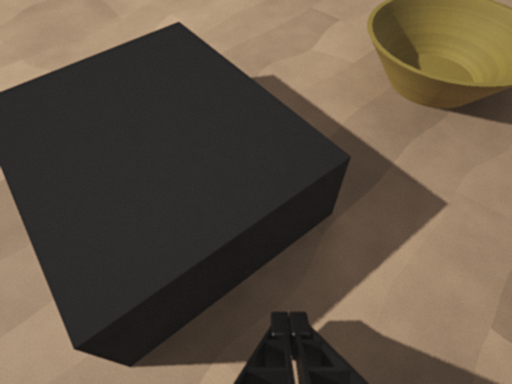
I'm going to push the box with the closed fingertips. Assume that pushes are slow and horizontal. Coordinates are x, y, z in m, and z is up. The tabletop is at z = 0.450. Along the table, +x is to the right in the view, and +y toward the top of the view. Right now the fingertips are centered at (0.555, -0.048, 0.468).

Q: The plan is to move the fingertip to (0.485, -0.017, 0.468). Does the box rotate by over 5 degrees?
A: Yes

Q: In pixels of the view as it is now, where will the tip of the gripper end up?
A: (143, 259)

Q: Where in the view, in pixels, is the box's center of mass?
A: (159, 159)
